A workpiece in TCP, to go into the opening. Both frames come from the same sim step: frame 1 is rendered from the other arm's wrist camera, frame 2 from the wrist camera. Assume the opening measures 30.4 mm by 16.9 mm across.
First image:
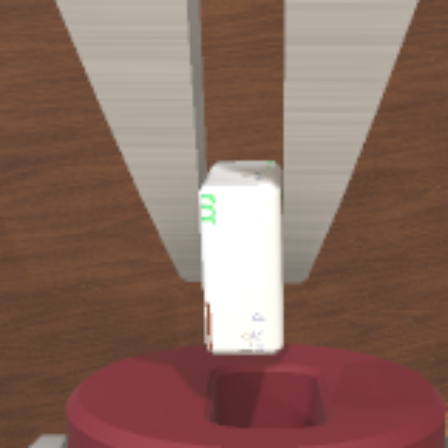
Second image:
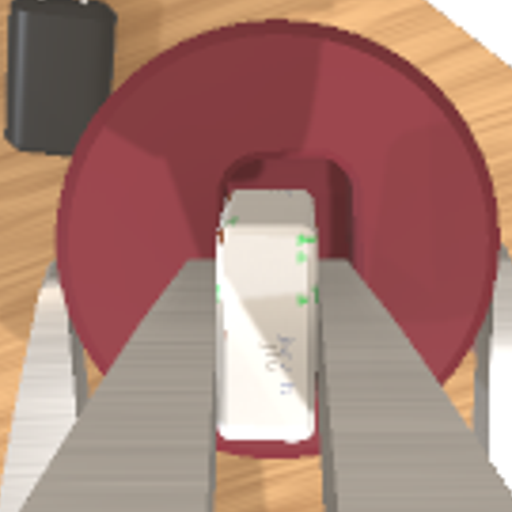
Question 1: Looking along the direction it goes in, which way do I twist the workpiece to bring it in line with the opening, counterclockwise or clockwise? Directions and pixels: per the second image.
Twist it 2.4° counterclockwise.
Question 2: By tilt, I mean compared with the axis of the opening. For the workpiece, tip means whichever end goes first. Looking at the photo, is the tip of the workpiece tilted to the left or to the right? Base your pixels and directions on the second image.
To the right.
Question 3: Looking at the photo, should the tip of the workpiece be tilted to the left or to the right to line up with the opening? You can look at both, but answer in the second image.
To the left.
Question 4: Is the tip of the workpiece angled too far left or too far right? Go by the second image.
Too far right
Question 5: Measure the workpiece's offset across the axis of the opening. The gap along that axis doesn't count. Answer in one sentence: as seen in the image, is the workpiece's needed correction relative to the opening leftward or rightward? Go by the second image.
Its needed correction is rightward.
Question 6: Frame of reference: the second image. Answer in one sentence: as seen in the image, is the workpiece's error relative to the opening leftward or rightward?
Its error is leftward.
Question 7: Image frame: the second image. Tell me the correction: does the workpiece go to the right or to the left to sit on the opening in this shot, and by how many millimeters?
To the right, 3.2 millimeters
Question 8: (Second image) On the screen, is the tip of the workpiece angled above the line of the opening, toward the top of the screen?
Yes
